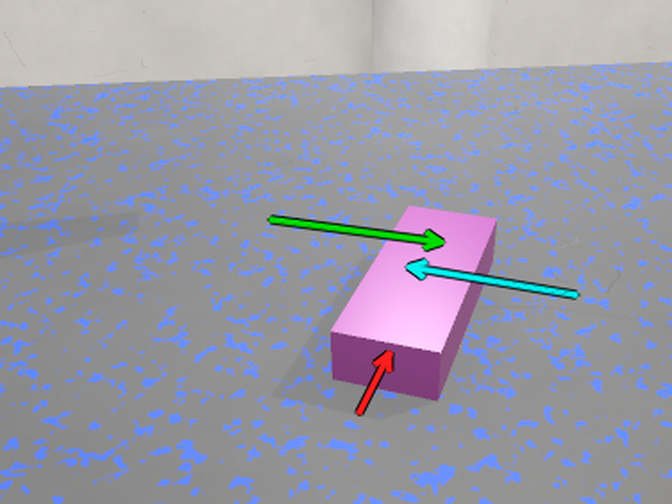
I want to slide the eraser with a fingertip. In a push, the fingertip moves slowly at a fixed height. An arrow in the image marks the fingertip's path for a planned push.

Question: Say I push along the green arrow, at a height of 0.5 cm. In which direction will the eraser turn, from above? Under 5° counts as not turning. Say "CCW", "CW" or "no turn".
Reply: CW
